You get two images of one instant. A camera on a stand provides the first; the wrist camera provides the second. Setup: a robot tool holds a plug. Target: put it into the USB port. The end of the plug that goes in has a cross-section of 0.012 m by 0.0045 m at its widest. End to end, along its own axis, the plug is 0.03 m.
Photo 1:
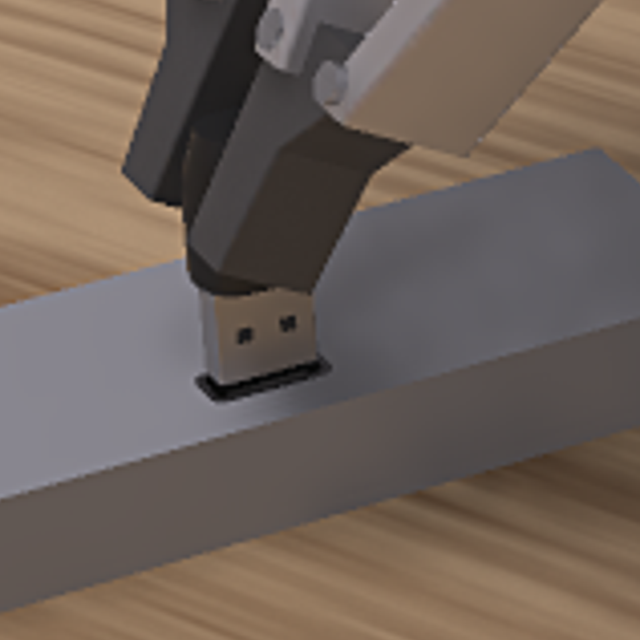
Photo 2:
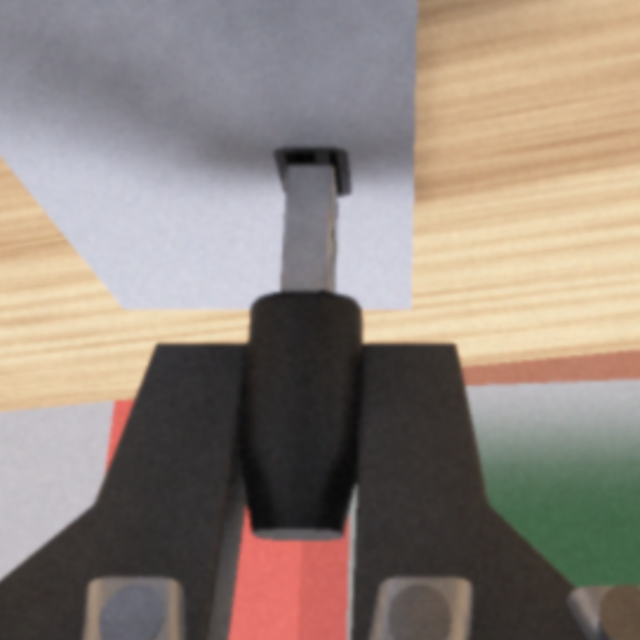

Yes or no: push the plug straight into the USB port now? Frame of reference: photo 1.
Yes. It's lined up and straight, so push it straight in.

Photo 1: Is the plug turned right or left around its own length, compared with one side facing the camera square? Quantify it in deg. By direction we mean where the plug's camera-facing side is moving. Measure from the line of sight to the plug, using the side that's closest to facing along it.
21 degrees right
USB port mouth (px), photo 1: (263, 374)
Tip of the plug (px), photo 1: (262, 366)
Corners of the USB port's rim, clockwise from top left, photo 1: (202, 379), (306, 350), (325, 370), (220, 399)
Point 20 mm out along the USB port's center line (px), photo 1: (250, 216)
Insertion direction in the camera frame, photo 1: [0.05, 0.91, 0.41]
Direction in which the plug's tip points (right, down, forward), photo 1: [0.05, 0.91, 0.41]
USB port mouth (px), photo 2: (314, 173)
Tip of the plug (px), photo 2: (313, 184)
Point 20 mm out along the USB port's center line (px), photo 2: (304, 388)
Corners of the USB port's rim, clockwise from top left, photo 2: (283, 150), (337, 150), (342, 193), (293, 193)
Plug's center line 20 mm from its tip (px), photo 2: (304, 401)
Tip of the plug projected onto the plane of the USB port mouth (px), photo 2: (314, 173)
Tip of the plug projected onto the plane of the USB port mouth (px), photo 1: (262, 375)
